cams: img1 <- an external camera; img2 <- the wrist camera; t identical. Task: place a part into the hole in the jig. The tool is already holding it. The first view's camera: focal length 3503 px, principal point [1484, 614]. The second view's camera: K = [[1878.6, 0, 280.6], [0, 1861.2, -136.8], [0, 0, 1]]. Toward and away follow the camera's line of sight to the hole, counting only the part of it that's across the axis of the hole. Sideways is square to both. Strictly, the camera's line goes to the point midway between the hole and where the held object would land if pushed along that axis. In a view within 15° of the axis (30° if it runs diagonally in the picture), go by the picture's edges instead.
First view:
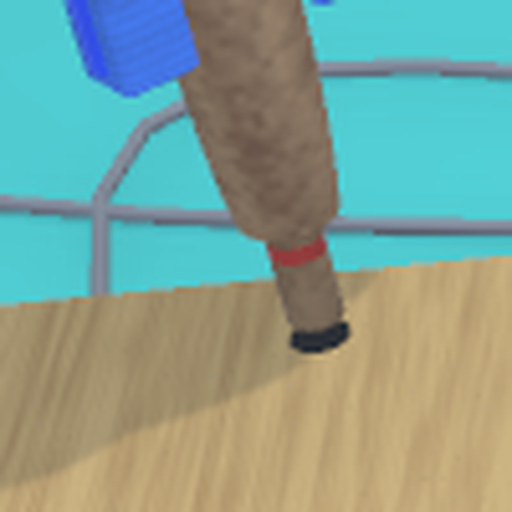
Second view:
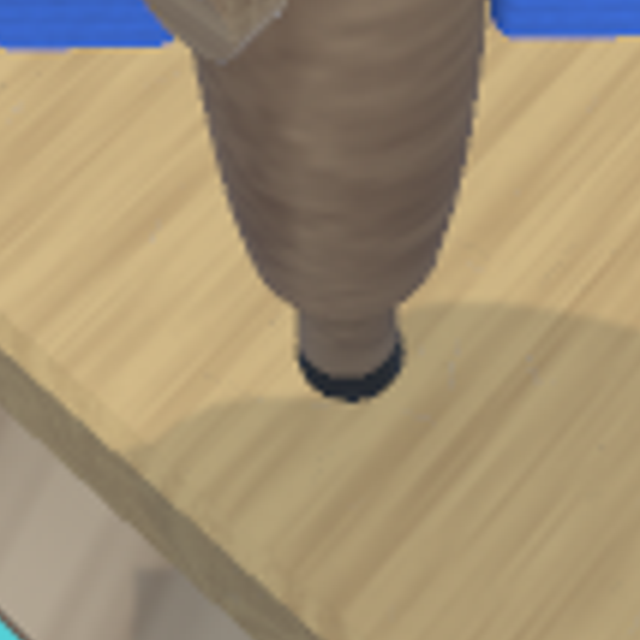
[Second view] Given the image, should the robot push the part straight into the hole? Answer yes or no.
Yes. It's lined up and straight, so slide it straight in.
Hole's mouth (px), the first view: [320, 335]
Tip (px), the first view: [316, 316]
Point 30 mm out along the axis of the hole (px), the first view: [250, 89]
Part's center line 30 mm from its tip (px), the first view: [246, 67]
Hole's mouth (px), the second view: [350, 350]
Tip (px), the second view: [347, 332]
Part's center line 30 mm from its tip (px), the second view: [338, 53]
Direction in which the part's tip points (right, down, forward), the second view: [0.04, 0.63, 0.77]
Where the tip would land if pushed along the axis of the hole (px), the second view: [347, 349]
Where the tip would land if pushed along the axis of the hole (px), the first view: [321, 335]
